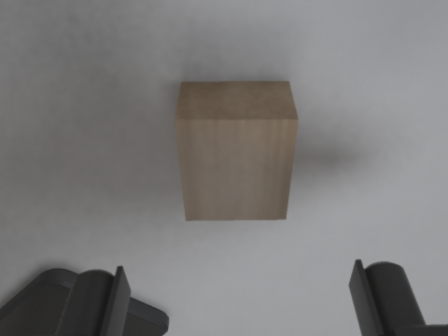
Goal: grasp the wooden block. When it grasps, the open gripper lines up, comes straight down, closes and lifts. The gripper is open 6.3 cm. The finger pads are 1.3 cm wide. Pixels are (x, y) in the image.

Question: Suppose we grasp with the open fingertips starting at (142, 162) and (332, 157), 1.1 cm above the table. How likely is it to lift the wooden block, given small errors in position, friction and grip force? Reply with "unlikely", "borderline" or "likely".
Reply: likely
